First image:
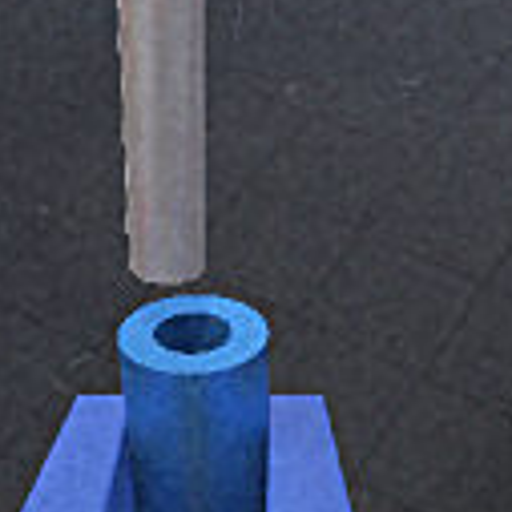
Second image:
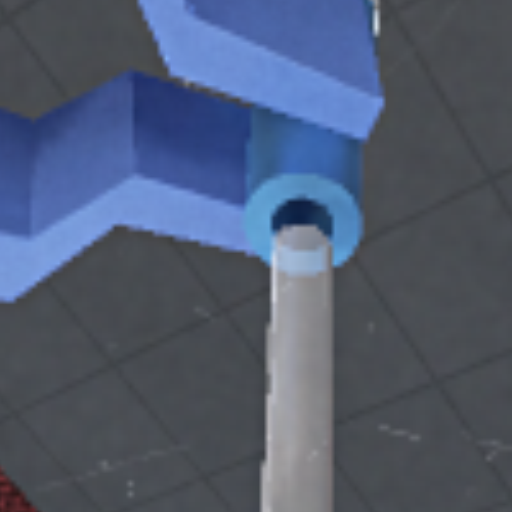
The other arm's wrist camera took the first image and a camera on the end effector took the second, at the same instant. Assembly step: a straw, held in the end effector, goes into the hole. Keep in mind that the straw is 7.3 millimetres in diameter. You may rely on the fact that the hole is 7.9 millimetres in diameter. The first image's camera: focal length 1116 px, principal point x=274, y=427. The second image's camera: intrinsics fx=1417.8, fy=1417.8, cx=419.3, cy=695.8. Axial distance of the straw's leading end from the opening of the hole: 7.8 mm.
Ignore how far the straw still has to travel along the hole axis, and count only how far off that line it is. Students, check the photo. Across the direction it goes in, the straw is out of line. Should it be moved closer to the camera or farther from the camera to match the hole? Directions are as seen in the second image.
Farther

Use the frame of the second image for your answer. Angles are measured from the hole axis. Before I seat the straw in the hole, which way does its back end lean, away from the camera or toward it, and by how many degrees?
Away from the camera, by 2.3 degrees.

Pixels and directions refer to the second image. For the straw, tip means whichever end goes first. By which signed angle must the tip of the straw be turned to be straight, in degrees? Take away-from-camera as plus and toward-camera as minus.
+2.3°
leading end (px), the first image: x=167, y=266
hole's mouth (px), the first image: x=193, y=332
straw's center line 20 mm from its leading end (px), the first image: x=163, y=53
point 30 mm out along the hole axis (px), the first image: x=177, y=26
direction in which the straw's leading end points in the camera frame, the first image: [-0.03, 0.82, 0.57]
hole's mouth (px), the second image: x=302, y=225
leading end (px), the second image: x=302, y=249
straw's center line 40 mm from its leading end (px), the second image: x=298, y=494
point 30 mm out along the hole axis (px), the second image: x=297, y=384
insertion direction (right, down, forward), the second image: [-0.03, -0.80, 0.59]
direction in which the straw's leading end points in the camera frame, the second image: [-0.03, -0.83, 0.56]
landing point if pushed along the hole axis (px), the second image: x=304, y=210
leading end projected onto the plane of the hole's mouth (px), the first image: x=172, y=335

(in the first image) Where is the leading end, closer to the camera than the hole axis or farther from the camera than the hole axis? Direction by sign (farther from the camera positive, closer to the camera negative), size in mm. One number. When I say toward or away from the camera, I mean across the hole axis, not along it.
-0.4

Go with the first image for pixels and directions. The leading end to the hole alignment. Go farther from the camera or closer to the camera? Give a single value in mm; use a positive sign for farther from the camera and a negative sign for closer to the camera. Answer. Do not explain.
0.4
